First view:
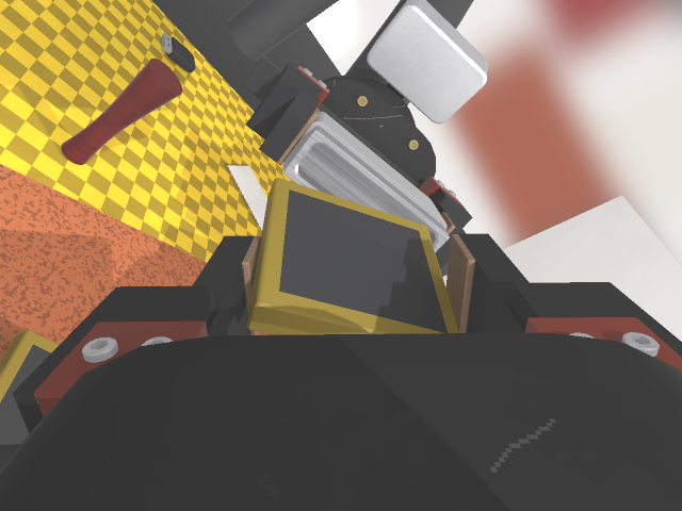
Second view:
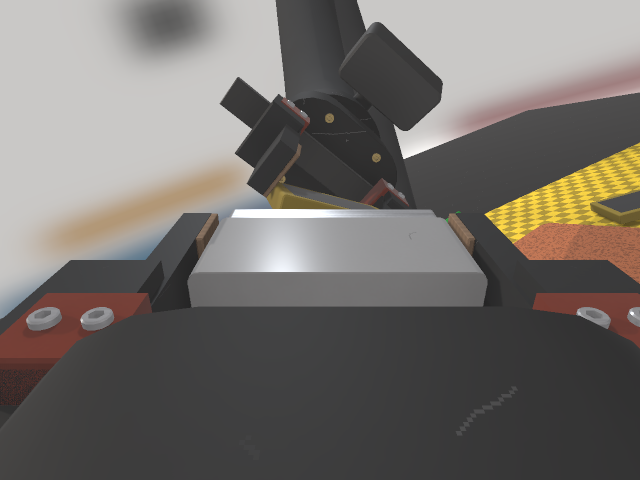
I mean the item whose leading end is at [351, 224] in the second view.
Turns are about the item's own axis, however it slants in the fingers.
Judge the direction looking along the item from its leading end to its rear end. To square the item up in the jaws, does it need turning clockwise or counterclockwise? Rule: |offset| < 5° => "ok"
clockwise

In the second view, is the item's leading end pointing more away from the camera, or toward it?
toward

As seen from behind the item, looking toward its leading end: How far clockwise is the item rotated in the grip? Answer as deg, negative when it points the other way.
+23
